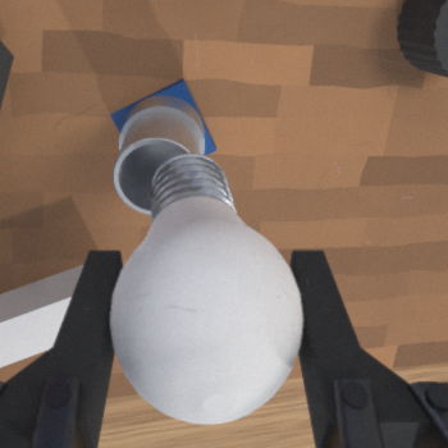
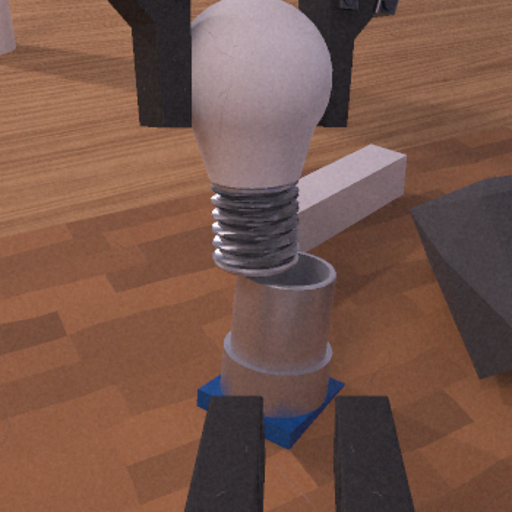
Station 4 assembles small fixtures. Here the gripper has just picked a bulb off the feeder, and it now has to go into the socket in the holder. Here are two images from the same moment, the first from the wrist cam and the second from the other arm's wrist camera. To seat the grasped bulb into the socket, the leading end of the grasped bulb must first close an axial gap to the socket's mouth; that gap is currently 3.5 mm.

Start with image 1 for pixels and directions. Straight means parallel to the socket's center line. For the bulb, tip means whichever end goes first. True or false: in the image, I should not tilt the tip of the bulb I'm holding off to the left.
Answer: True
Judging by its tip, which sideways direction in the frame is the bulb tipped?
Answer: Left
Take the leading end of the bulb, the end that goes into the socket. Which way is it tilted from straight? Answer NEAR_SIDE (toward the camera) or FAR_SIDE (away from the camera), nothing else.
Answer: NEAR_SIDE
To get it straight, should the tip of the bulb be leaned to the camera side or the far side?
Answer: Lean it 4° to the far side.
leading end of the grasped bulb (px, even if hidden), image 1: [188, 184]
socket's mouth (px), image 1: [156, 178]
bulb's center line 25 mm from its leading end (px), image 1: [195, 231]
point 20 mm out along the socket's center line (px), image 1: [151, 210]
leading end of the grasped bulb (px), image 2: [256, 261]
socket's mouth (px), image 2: [287, 267]
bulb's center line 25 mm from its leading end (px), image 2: [254, 179]
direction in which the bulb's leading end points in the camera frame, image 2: [0.00, 0.96, 0.29]
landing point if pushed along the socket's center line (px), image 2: [255, 272]
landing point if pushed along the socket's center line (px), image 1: [189, 179]
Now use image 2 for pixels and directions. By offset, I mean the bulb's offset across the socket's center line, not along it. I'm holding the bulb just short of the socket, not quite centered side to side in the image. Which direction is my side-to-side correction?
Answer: Rightward.
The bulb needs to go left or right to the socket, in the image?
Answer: Right
